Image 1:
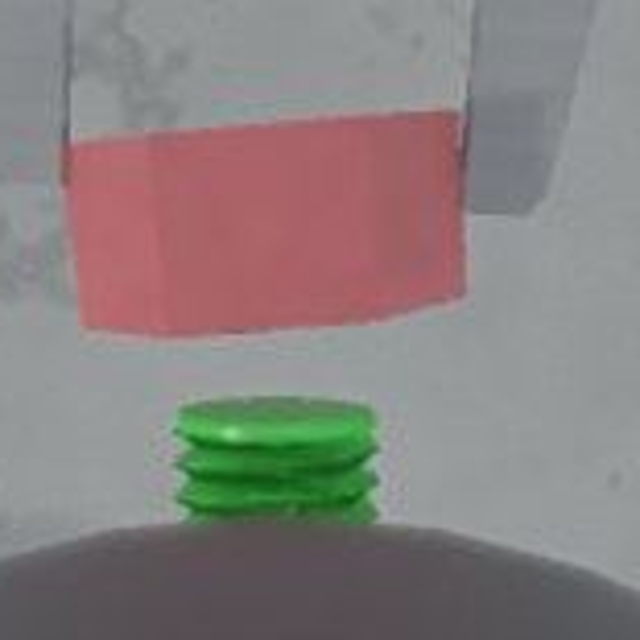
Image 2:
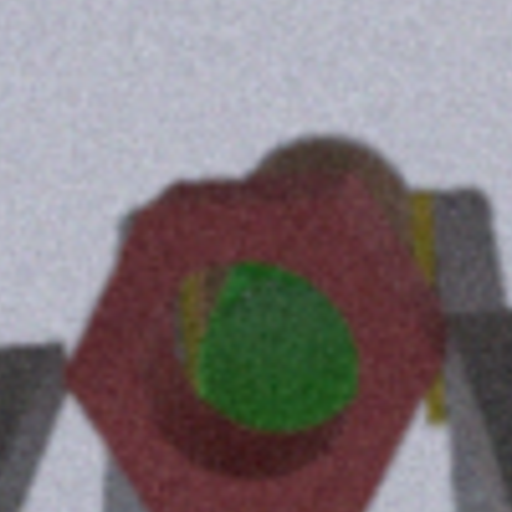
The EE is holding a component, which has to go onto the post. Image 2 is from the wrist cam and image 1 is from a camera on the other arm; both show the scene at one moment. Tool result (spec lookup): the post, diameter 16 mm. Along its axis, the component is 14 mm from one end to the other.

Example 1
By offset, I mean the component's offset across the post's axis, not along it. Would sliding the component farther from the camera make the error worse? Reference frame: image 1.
Yes
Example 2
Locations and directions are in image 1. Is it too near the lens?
No
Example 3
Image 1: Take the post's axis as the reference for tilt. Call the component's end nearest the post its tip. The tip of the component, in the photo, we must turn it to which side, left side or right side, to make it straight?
left
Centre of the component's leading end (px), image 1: [274, 314]
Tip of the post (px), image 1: [276, 410]
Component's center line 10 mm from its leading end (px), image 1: [263, 177]
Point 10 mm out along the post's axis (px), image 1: [276, 271]
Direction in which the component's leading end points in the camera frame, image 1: [0.08, 0.95, 0.31]
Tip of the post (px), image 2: [287, 374]
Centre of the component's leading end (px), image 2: [275, 328]
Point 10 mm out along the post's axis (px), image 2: [279, 405]
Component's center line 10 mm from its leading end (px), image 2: [256, 359]
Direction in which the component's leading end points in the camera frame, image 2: [0.14, -0.09, 0.99]
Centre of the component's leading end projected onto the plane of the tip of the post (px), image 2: [280, 311]
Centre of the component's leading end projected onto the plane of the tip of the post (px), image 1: [274, 400]
